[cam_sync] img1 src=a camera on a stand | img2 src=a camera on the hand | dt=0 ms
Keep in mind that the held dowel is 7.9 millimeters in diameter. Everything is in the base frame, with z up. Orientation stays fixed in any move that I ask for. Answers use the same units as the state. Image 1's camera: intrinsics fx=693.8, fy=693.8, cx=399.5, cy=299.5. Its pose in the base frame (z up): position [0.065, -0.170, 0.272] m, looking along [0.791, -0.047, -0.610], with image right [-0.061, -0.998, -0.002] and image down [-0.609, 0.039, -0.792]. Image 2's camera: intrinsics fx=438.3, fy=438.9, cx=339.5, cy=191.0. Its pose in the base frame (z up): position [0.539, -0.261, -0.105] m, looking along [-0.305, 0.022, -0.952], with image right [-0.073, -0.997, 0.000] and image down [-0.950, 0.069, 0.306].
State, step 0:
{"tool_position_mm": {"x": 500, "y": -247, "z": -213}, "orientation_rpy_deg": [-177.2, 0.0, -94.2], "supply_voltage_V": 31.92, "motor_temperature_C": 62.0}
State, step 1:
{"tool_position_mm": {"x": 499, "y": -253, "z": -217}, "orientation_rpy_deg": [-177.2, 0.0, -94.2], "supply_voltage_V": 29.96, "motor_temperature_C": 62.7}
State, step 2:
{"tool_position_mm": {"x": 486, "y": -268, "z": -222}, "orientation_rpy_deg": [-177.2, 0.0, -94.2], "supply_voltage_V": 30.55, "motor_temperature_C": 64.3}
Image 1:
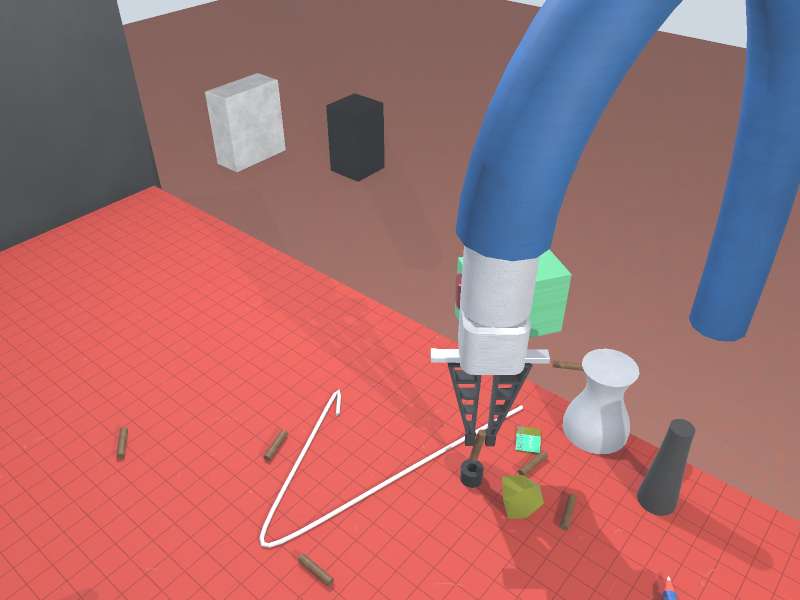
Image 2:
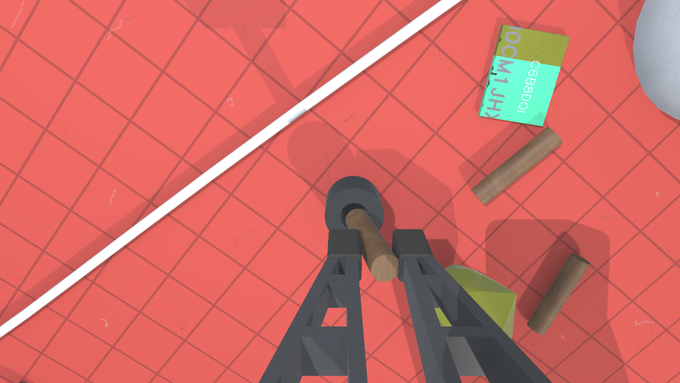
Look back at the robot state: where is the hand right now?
{"x": 486, "y": -268, "z": -222}
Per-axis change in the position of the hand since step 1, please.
{"x": -13, "y": -15, "z": -5}
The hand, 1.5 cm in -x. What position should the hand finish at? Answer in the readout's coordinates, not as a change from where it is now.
{"x": 471, "y": -268, "z": -222}
